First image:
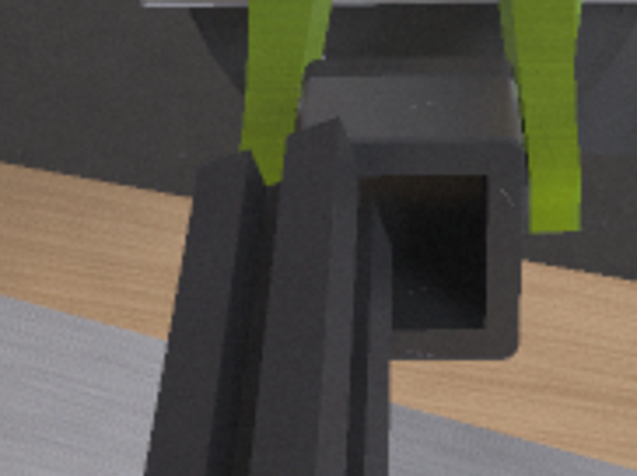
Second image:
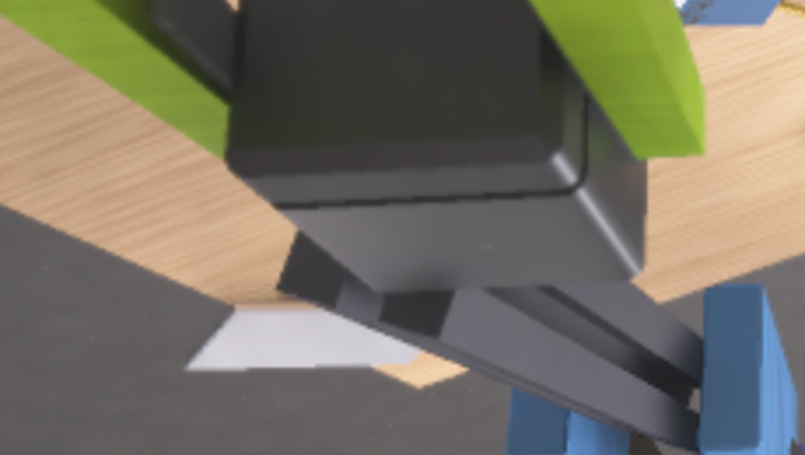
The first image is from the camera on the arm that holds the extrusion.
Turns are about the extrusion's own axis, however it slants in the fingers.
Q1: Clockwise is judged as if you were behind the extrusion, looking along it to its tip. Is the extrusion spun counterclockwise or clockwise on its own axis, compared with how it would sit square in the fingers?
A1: counterclockwise
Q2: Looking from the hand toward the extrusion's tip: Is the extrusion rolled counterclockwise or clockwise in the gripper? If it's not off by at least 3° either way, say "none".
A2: counterclockwise
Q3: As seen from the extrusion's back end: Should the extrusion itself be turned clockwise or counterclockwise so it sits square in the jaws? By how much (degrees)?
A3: clockwise, 20°
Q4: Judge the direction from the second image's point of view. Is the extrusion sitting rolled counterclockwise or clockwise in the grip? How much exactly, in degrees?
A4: clockwise, 20°
